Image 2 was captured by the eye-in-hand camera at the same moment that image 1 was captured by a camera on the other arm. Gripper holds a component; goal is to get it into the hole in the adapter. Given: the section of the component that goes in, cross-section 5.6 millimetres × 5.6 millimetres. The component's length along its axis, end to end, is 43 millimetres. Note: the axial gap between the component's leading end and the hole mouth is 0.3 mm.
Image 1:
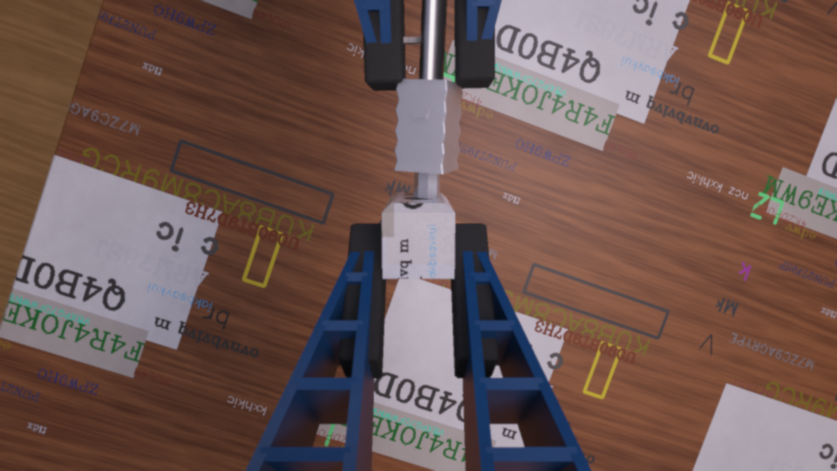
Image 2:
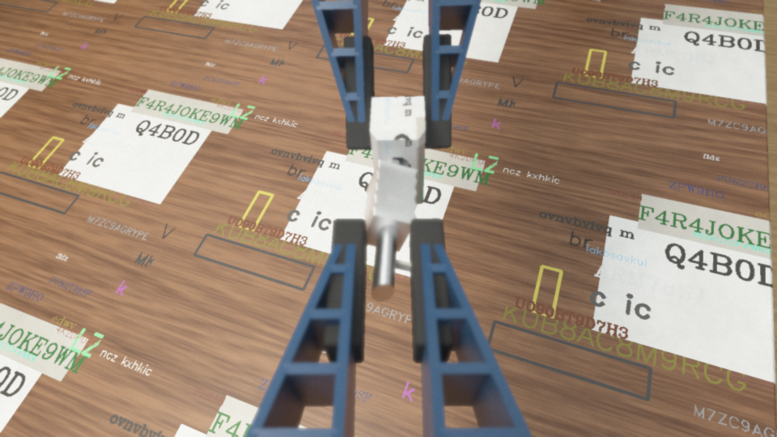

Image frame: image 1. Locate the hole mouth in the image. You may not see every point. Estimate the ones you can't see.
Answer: (419, 198)
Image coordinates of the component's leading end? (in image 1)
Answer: (426, 196)
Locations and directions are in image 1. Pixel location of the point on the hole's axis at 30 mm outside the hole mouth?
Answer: (419, 63)
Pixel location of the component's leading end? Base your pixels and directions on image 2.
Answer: (392, 165)
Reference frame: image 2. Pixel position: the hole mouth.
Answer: (398, 164)
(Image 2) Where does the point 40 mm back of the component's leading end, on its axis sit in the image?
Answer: (383, 281)
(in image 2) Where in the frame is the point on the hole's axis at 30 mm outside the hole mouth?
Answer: (397, 250)
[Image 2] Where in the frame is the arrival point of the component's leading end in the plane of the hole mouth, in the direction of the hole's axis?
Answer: (392, 165)
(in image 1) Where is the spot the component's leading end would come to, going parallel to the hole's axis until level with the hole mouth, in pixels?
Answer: (426, 198)
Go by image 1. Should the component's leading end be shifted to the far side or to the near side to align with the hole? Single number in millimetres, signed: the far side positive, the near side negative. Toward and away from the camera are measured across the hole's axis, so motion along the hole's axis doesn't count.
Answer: -0.1
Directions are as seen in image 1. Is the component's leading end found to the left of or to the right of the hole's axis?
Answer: Right
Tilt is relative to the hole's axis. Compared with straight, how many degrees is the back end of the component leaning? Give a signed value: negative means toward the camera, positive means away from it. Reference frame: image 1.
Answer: -4°
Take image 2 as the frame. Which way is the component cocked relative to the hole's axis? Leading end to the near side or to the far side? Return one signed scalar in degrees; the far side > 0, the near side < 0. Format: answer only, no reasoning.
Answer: 3
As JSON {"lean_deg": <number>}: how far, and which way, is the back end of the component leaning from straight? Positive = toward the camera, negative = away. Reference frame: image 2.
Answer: {"lean_deg": 3}
